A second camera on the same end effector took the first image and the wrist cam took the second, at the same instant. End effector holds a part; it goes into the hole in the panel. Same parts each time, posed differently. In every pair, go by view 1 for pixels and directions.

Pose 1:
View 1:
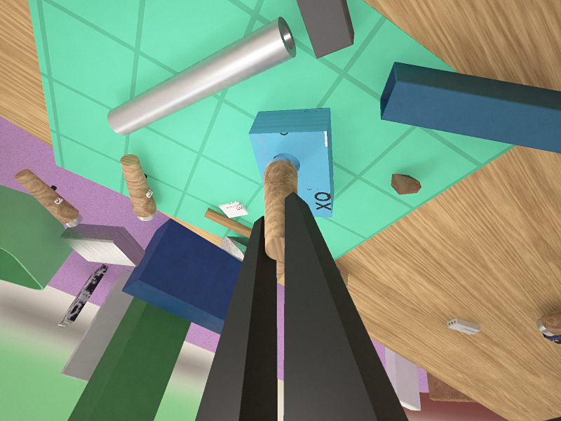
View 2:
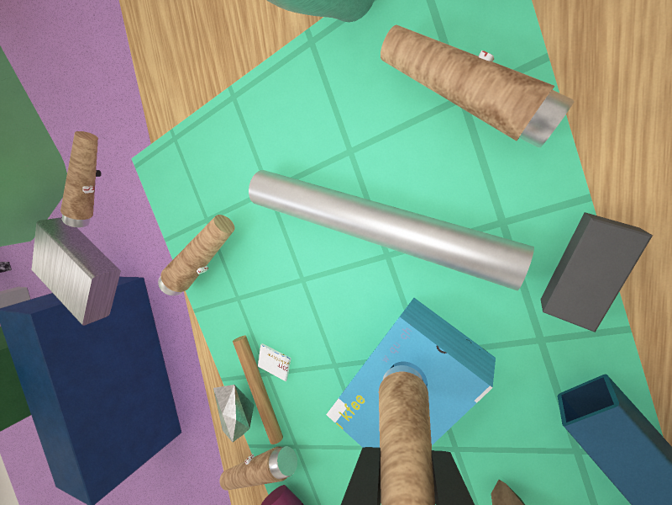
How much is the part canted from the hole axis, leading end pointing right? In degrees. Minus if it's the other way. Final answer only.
-8
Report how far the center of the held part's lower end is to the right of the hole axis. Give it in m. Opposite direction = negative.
-0.002
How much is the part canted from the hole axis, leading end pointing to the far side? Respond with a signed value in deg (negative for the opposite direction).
16
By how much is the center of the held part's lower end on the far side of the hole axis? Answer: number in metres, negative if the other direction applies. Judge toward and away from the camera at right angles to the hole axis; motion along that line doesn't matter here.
-0.002
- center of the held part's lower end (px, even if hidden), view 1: (280, 169)
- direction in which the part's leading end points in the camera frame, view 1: [0.00, -0.59, 0.81]
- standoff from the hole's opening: 0.007 m

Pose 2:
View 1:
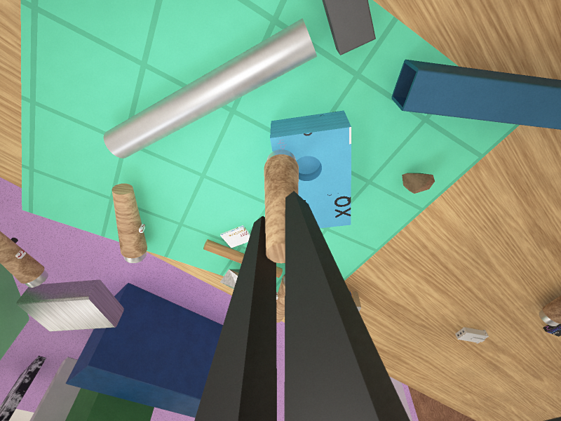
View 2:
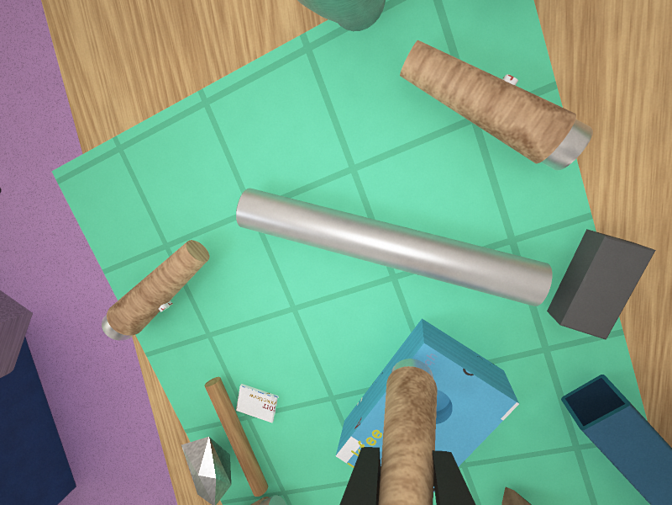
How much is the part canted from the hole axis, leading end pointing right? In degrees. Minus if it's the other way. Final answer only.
0
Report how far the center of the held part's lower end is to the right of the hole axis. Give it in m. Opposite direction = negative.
-0.014
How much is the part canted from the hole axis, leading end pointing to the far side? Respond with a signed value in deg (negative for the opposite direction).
-3
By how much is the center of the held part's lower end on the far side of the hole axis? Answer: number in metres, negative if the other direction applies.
-0.007
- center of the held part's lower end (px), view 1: (281, 161)
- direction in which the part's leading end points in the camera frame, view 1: [0.00, -0.68, 0.73]
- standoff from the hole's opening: 0.001 m

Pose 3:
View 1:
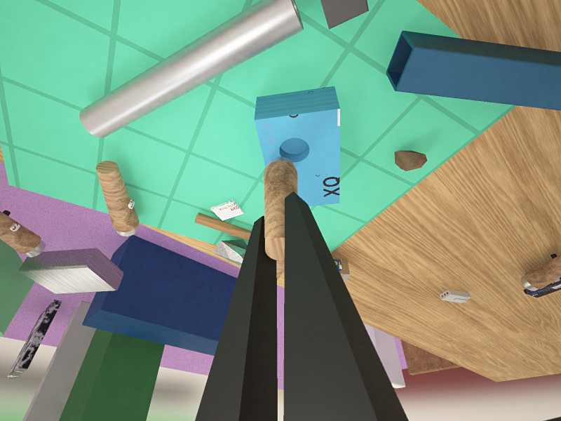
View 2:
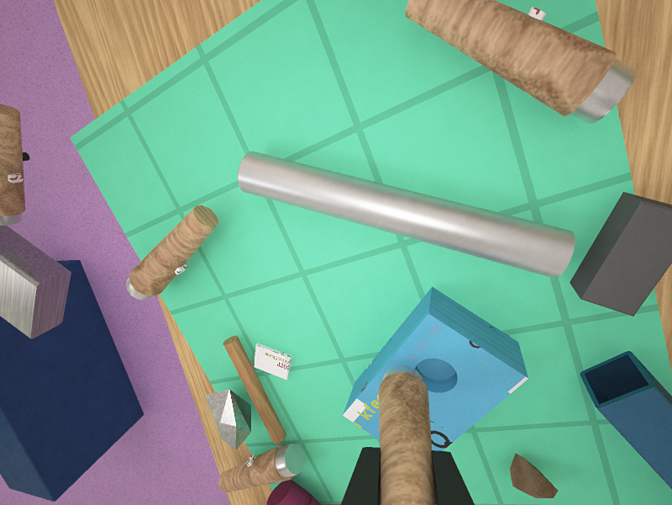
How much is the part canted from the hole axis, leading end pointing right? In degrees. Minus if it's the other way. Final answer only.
-1
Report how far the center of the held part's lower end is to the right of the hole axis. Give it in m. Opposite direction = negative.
-0.008
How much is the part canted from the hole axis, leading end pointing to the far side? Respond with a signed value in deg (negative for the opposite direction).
13
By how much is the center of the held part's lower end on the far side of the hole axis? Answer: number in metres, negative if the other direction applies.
0.010
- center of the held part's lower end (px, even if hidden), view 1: (280, 169)
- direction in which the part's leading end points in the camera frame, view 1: [0.00, -0.59, 0.81]
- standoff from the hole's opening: 0.004 m
